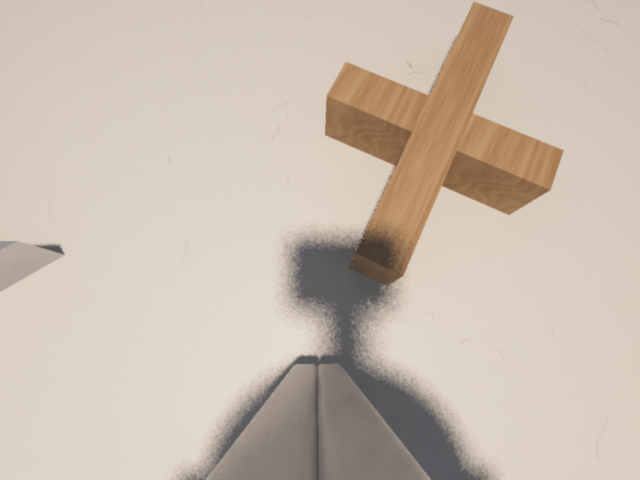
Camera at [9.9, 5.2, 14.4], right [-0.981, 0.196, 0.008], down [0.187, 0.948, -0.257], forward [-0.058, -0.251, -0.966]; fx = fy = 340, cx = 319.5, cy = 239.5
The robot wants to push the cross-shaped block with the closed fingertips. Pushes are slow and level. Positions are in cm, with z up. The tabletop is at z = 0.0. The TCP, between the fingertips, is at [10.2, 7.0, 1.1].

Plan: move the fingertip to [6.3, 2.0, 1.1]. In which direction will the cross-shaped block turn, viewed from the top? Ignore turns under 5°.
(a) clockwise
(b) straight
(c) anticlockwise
b

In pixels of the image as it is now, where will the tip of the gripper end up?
[389, 232]

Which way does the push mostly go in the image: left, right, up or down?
up

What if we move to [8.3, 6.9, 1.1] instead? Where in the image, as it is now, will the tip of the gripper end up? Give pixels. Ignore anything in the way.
[368, 370]
